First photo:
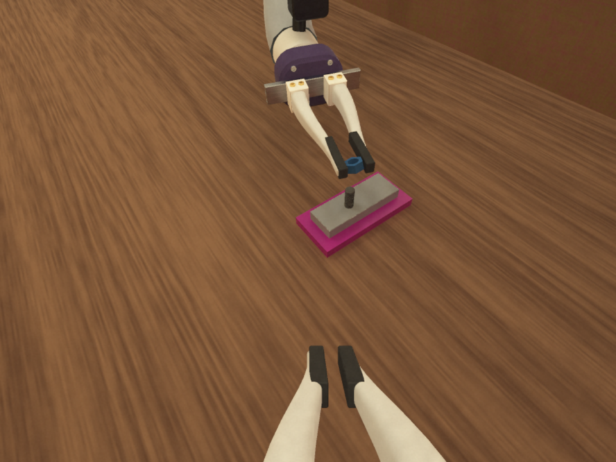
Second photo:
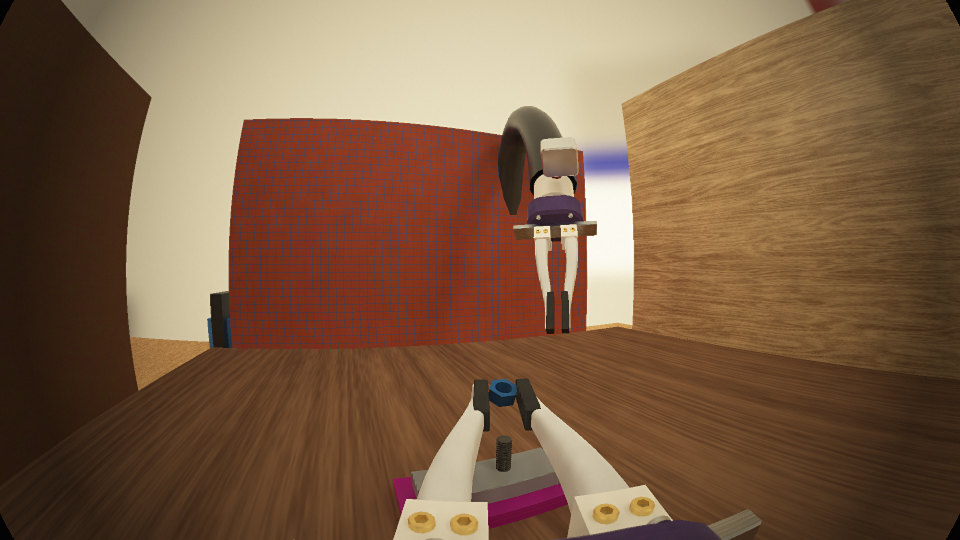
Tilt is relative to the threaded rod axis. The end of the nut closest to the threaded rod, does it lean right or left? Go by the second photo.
It leans left.

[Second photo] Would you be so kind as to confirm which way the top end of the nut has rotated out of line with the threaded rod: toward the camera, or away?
Toward

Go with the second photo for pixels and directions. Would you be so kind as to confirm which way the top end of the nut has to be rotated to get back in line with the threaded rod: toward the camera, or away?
Away

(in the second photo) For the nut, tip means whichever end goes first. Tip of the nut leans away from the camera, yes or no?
Yes

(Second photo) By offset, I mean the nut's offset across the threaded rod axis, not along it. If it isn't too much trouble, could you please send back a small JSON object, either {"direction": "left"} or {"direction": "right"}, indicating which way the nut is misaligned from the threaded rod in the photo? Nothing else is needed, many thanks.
{"direction": "left"}

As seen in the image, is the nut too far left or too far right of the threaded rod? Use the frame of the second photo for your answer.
Too far left

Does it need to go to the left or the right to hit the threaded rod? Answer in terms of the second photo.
right
